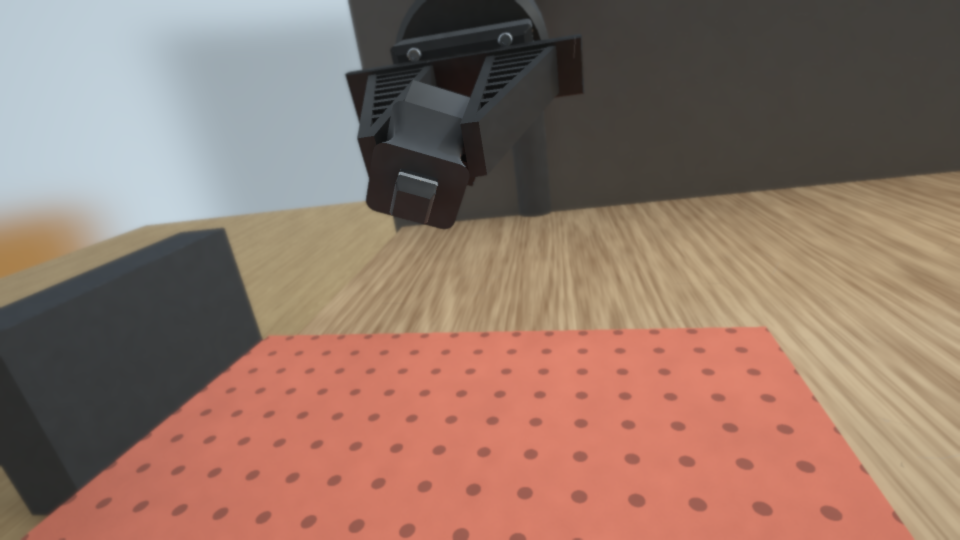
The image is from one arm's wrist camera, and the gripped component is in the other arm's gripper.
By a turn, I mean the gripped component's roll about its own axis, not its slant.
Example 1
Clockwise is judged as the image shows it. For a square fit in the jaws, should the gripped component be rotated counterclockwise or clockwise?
counterclockwise
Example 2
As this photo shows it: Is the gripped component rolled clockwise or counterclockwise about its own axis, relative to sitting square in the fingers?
clockwise
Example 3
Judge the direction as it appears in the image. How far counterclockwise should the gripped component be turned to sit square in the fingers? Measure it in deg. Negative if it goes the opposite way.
26
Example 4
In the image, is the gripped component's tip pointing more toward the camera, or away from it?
toward
